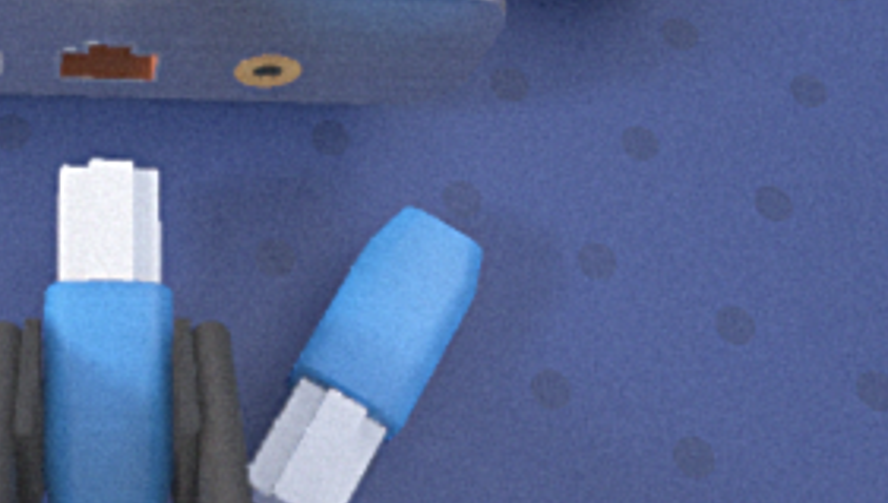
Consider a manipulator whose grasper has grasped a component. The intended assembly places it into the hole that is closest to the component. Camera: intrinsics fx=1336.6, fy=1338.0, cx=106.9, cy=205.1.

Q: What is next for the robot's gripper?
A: It's lined up and straight, so push it straight in.
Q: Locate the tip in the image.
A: (107, 177)
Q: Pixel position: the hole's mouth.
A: (107, 66)
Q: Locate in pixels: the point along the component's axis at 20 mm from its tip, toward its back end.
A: (107, 336)
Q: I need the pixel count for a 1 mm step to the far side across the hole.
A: 3.7
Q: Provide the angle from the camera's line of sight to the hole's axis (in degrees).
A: 62
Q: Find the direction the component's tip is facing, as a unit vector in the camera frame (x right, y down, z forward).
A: [0.00, -0.93, 0.37]
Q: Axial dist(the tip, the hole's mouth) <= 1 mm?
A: no
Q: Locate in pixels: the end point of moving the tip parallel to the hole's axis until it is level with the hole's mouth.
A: (107, 66)
